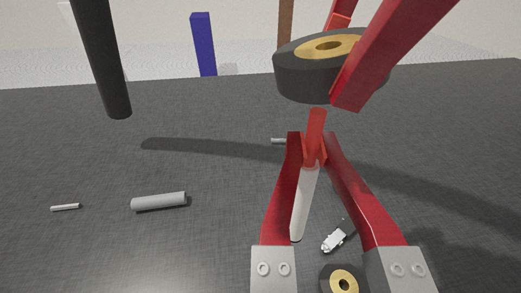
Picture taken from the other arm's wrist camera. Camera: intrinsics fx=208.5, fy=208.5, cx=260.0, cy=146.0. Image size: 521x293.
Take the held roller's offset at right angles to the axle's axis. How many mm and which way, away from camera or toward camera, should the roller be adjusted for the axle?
3 mm toward the camera.

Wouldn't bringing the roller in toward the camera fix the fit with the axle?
Yes

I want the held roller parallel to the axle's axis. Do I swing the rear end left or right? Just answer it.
Right

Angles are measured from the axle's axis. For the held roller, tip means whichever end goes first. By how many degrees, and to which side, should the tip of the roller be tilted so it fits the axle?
12° to the left

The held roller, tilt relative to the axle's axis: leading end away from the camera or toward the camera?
Away

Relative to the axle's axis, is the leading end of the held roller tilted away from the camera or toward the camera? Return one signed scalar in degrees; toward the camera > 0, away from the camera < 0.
-5
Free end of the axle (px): [318, 110]
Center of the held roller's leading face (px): [329, 78]
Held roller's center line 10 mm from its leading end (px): [328, 57]
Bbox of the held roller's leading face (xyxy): [277, 57, 390, 105]
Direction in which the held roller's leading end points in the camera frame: [0.23, 0.75, 0.62]
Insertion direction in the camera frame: [-0.01, 0.78, 0.62]
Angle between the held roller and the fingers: 27°
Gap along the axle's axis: 17 mm
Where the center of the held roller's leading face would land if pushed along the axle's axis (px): [322, 108]
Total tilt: 13°
